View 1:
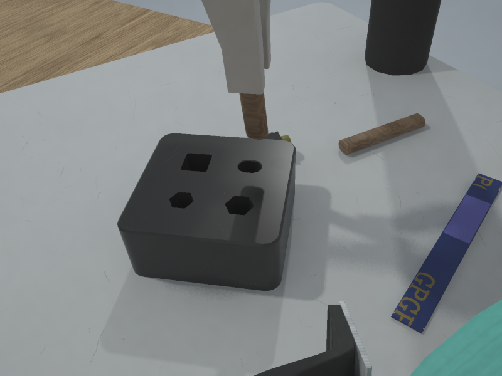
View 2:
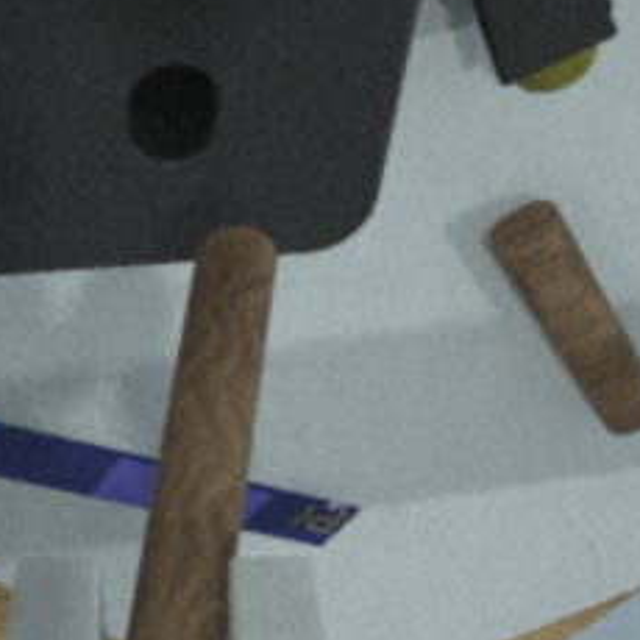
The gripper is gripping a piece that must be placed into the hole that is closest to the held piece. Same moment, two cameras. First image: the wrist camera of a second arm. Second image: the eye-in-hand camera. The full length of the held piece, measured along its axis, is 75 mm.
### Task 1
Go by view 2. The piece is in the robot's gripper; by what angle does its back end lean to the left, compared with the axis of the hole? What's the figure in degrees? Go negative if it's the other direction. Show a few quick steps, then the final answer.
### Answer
Leading end at (234, 265)
50 mm back along its center line: (180, 606)
If it were straight, that would be at (299, 610)
The difference has a component of 116.2 px to the left
At about 9.49 px/mm, that's 116.2 / 9.49 = 12.2 mm
Its back end leans asin(12.2 / 50) = 14° that way, so its leading end points to the right
=> +14
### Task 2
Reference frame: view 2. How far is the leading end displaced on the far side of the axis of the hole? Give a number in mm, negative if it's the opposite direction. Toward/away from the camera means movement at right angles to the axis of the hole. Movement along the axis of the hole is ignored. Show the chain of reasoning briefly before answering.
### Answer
View 2: leading end at (234, 265), hole at (172, 117)
View 1: leading end at (257, 133), hole at (249, 166)
Let g be the gap along the axis, d the offset away from view 2's camera, and s the offset to the right in view 2
s ≈ 4.5 mm
In view 2 it looks 18.2 mm out along the axis: 0.63 g + 0.78 d - 0.02 s = 18.2
In view 1 it looks 5.8 mm across the axis (right is positive): 1.0 d + 0.04 s = 5.8
Solving: g = 22.1 mm, d = 5.6 mm
=> +5.6
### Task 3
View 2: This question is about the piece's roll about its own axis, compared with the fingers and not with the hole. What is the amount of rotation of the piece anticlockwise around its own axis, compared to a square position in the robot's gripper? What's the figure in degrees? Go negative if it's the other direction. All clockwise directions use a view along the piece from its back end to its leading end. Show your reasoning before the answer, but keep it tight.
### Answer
Across its leading end, its midline runs from (199, 257) to (270, 272)
Square in the fingers, that would run from (199, 261) to (270, 269)
So it's rolled about 7° clockwise
=> -7
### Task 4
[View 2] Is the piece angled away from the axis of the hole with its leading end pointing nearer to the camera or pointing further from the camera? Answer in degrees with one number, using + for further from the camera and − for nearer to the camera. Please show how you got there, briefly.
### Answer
If it were straight, the piece would be seen about 46° from end-on
It's seen about 44° from end-on
Its back end leans 46 - 44 = 2° nearer to the camera, so its leading end points further from the camera
=> +2
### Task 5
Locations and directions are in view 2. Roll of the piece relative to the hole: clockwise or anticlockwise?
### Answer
Clockwise
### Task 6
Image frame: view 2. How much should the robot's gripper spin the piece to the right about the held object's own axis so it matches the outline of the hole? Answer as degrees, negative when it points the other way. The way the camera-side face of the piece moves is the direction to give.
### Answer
-7
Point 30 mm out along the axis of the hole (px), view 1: (247, 127)
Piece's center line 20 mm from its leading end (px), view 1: (254, 110)
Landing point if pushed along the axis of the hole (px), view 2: (212, 144)
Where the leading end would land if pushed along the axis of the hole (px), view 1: (258, 161)
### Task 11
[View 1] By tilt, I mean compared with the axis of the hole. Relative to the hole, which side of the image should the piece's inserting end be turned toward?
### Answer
Left
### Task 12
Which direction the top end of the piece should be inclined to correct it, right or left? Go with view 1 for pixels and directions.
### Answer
It should be inclined to the right.
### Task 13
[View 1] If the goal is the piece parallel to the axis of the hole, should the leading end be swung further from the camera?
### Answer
No
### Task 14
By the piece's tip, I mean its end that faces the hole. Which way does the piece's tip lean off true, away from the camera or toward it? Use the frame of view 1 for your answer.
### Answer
Away
